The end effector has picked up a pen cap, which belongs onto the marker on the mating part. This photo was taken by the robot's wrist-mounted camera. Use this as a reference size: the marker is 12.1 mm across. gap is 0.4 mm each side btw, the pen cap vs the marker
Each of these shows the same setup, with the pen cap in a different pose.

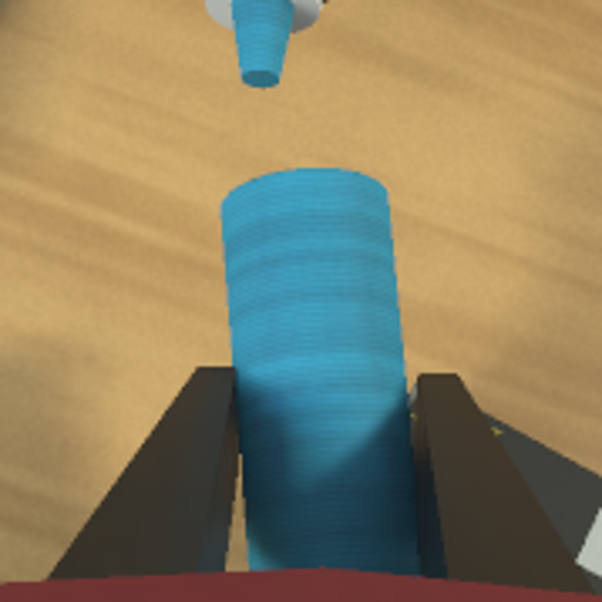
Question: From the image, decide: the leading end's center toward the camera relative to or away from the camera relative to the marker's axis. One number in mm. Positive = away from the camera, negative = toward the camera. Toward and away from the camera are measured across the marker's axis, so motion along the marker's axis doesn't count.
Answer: 8
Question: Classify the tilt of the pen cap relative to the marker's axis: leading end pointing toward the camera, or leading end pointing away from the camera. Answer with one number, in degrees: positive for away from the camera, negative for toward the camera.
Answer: 0
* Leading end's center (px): [304, 201]
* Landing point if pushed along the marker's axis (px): [306, 120]

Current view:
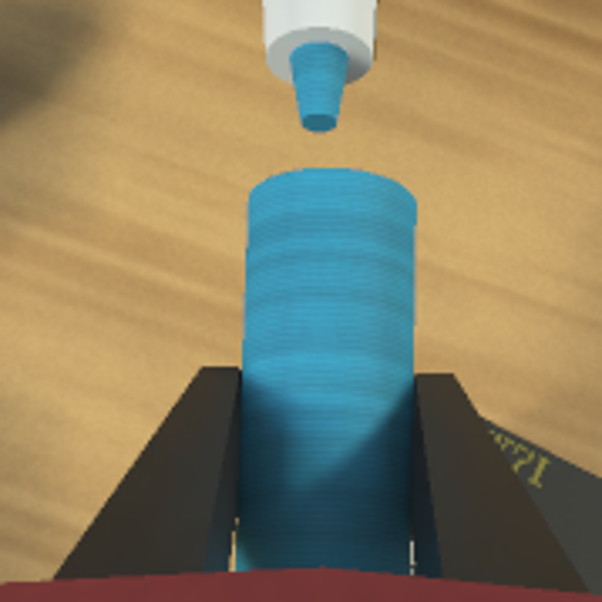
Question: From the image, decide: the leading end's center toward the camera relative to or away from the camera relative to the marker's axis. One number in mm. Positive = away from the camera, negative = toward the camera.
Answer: 1
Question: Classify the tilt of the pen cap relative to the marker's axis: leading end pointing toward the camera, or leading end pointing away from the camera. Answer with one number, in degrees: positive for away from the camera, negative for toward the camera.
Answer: -5
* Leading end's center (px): [332, 200]
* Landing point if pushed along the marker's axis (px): [332, 128]

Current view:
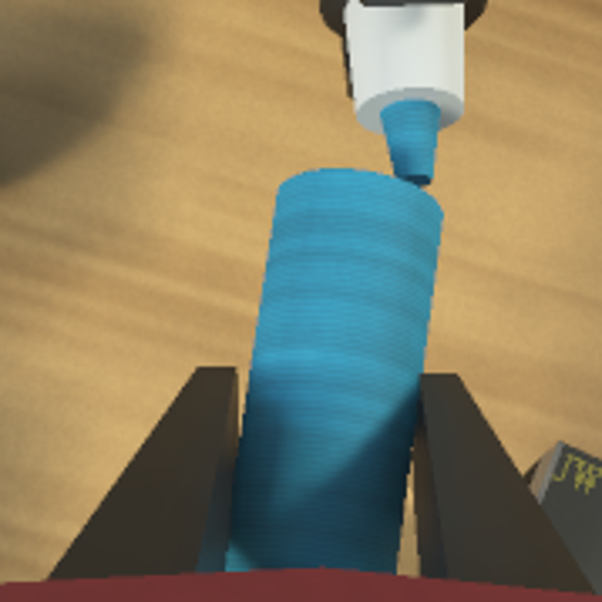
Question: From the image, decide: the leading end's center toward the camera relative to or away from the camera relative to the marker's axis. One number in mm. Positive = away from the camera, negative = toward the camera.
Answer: 1
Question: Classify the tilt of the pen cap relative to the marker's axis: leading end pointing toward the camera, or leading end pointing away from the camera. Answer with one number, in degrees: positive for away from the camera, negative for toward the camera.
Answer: 2
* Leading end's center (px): [360, 204]
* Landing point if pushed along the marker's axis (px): [359, 188]

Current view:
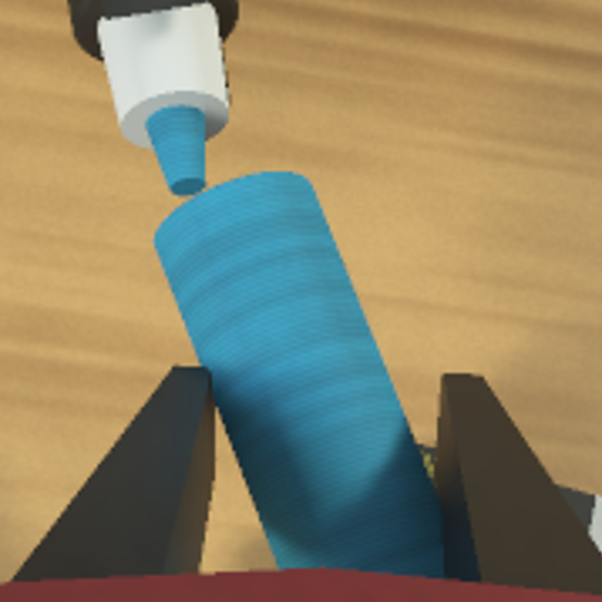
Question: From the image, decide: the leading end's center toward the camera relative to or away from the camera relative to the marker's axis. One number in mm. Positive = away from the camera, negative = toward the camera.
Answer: 1
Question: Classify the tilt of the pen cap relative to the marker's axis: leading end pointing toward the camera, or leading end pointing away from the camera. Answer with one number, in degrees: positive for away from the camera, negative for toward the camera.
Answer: -4
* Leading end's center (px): [232, 213]
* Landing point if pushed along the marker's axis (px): [227, 187]

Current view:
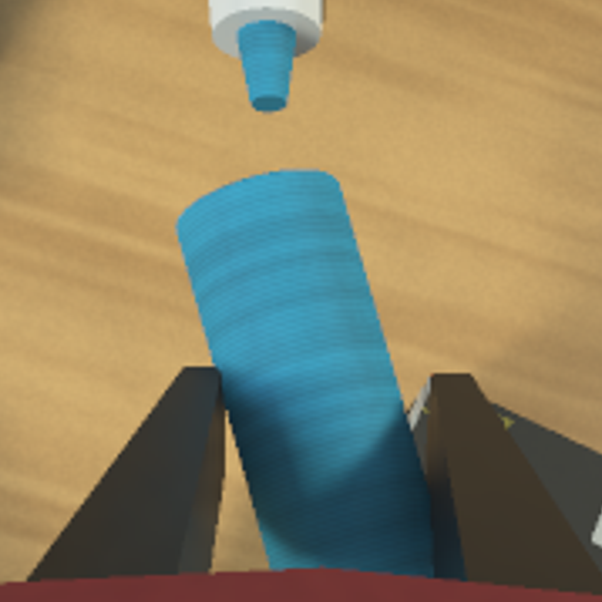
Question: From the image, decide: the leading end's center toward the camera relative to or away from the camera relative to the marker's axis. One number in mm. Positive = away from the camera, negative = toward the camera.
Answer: 0
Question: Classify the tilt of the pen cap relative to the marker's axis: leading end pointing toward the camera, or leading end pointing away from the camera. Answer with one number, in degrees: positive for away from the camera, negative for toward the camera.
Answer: -2
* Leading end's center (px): [257, 205]
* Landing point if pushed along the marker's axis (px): [254, 106]

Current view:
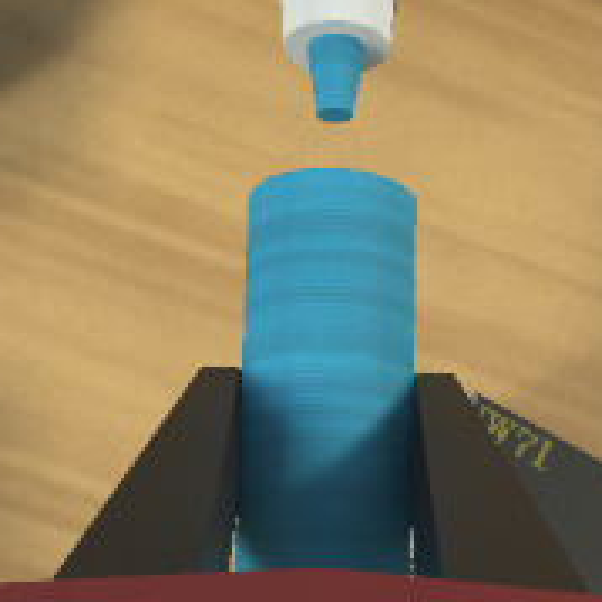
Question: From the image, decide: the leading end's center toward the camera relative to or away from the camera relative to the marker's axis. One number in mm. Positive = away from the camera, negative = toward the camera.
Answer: 0
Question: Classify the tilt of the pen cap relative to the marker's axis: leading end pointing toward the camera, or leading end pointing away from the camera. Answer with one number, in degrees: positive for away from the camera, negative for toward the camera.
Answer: 0
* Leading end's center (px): [332, 200]
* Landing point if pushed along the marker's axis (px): [334, 115]

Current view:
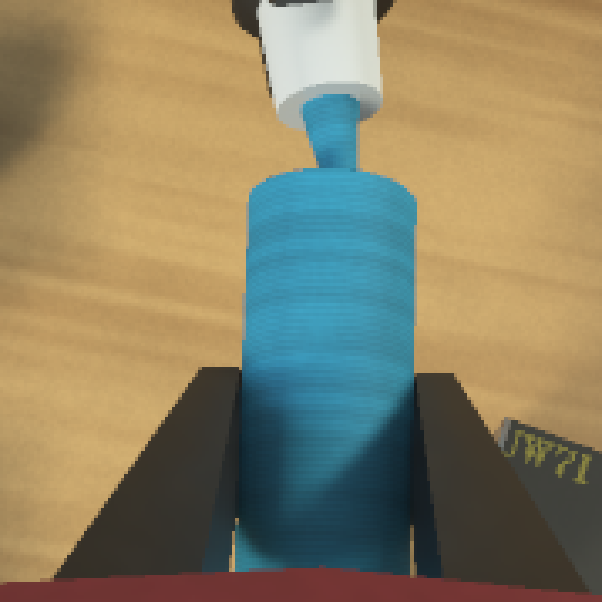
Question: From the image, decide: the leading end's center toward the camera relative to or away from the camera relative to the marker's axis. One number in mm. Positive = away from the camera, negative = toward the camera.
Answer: -1
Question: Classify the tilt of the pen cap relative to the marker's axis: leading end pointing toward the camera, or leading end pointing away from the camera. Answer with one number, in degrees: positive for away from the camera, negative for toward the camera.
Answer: 1
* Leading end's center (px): [332, 200]
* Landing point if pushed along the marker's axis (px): [328, 172]

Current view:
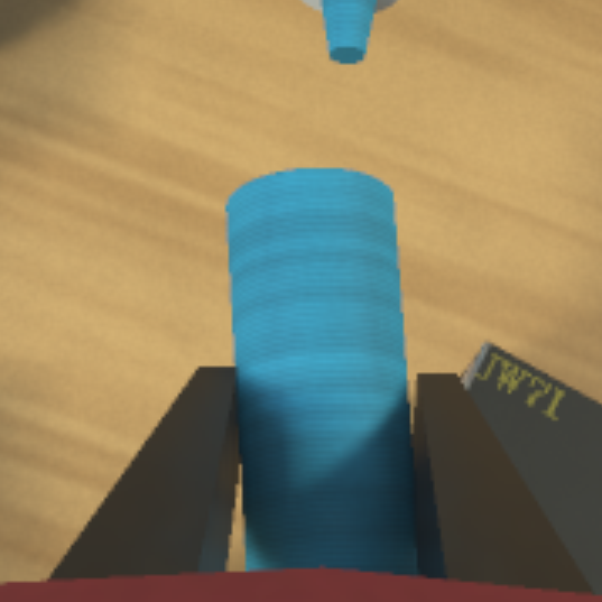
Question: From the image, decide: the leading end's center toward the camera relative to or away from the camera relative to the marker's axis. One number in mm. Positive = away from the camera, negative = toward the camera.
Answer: 2
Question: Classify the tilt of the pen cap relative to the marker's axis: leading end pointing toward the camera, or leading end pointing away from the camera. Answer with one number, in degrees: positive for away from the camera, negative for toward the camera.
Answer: 0
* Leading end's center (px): [310, 201]
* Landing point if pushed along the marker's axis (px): [314, 62]
